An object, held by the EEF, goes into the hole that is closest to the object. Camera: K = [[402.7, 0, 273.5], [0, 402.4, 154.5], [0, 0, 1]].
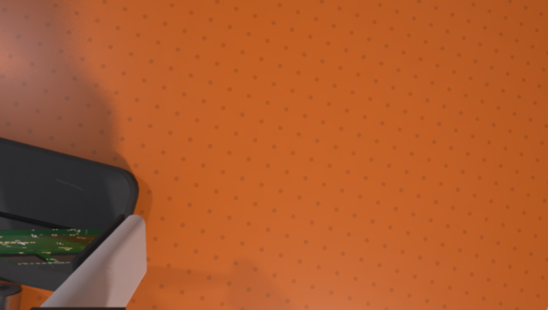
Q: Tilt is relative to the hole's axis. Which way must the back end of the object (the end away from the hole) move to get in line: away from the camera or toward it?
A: Away from the camera
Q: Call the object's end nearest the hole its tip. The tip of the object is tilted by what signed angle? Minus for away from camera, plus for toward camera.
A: -13.7°
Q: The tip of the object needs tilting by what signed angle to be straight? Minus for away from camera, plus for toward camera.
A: +13.7°
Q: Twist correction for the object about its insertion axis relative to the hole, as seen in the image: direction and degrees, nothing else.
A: clockwise 14.3°
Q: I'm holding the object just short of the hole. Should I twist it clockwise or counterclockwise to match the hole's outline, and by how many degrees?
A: Clockwise, 14.3 degrees.
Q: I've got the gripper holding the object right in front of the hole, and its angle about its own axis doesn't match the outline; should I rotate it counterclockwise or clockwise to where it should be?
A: Rotate it 14.3° clockwise.
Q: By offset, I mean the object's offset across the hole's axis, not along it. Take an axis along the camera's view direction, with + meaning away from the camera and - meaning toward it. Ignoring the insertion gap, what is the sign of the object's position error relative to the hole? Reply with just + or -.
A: -
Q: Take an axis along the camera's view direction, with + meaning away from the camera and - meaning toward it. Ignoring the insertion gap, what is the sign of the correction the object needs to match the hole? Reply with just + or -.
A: +
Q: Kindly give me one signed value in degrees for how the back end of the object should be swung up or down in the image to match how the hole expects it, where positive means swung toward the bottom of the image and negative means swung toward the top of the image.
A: +14.7°
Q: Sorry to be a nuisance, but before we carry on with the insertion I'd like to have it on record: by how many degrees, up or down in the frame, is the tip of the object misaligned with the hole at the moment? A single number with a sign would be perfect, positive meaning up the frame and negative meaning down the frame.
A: -14.7°
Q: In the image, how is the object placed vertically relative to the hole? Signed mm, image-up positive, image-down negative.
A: -19.5 mm
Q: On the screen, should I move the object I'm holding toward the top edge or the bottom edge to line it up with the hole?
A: top
